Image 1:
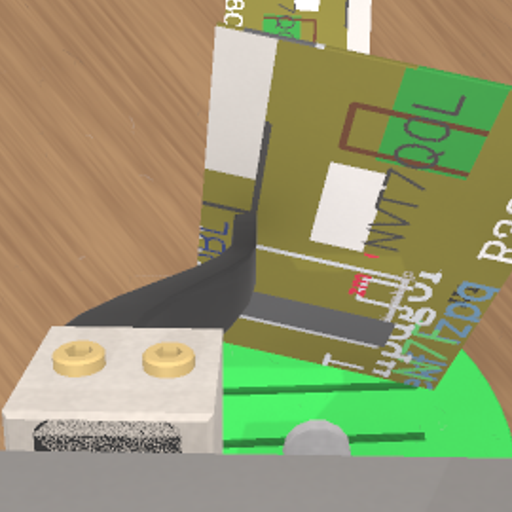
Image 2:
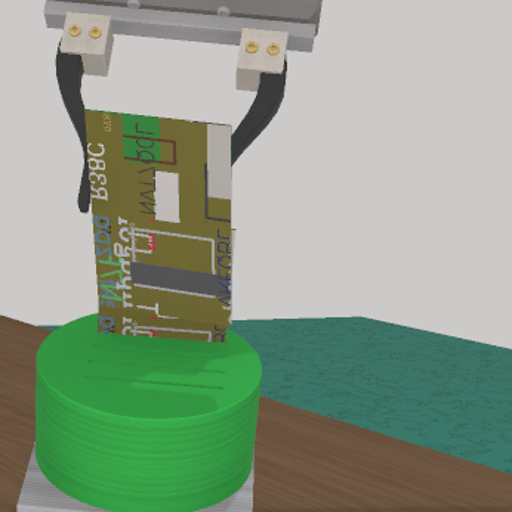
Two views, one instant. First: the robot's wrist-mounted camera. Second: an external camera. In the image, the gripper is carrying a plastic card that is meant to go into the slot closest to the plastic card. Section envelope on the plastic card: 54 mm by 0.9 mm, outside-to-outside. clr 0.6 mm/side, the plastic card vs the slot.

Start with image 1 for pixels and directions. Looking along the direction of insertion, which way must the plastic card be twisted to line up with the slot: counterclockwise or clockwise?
counterclockwise
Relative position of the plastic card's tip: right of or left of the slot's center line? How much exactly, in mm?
left, 1 mm
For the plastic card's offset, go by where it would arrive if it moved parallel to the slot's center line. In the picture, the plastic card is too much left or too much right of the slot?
Too much left
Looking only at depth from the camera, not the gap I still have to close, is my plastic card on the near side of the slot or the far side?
It's on the near side.
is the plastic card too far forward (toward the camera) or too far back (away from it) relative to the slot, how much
too far forward, 3 mm
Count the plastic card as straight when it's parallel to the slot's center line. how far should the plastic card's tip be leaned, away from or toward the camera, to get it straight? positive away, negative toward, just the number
+9°
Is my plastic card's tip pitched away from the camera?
No.
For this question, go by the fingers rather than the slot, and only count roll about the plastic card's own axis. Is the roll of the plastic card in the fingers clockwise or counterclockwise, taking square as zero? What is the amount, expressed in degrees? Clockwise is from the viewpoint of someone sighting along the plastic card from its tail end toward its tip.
clockwise, 11°
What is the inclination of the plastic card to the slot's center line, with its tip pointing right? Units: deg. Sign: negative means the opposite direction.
-1
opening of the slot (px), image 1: [309, 388]
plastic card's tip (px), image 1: [312, 361]
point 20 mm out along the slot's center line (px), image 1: [317, 363]
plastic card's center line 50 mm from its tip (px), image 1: [359, 226]
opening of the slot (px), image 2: [154, 382]
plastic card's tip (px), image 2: [164, 315]
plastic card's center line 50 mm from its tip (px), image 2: [159, 205]
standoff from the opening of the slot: 29 mm
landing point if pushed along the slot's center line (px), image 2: [160, 379]
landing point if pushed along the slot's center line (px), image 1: [301, 398]
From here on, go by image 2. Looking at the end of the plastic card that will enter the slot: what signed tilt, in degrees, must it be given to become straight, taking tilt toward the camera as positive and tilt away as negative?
8°
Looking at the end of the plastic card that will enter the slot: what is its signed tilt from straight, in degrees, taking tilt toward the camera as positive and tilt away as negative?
-8°
